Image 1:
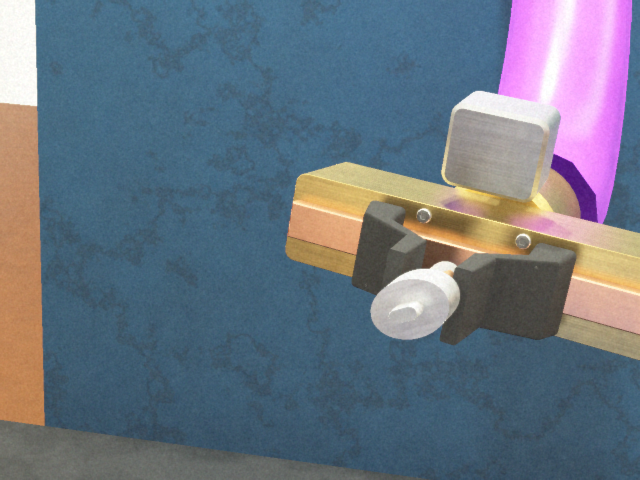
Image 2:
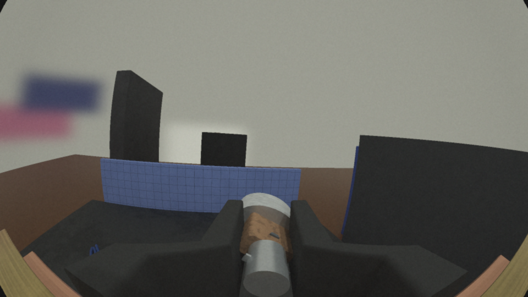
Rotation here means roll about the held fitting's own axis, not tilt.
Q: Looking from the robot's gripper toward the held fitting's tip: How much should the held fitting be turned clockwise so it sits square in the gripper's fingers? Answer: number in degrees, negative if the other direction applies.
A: -32
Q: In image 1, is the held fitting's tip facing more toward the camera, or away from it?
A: Toward
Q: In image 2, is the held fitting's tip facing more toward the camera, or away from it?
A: Away
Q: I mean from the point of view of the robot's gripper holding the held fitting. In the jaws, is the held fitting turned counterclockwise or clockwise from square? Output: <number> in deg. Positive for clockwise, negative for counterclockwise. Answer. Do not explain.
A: +32
